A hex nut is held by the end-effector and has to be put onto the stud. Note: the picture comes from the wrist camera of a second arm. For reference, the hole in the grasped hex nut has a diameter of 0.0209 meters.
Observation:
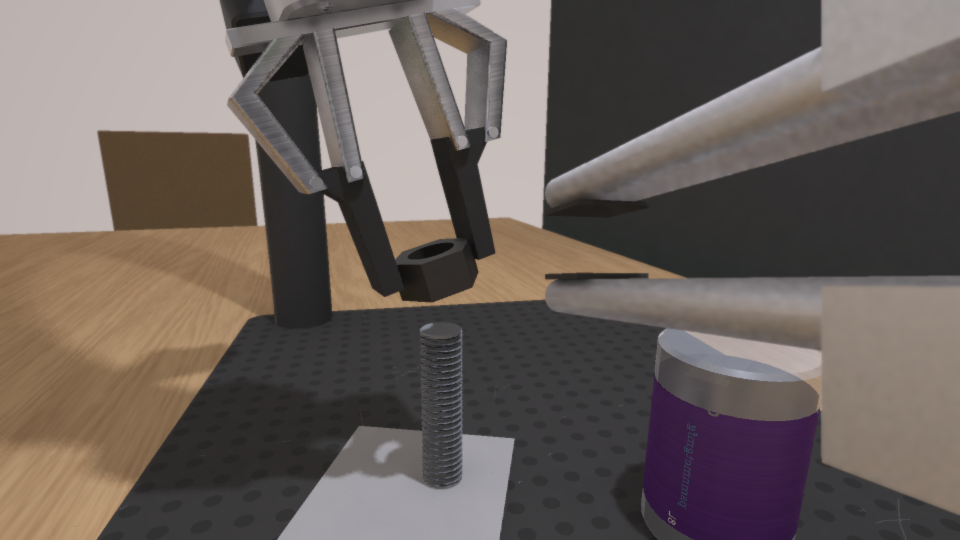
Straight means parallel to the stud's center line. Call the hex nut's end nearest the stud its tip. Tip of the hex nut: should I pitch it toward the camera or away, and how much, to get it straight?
Toward, 3°
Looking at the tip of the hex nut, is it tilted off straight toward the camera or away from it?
Away
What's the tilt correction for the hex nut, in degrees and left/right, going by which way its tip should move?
15° left
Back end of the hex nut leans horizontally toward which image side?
Left
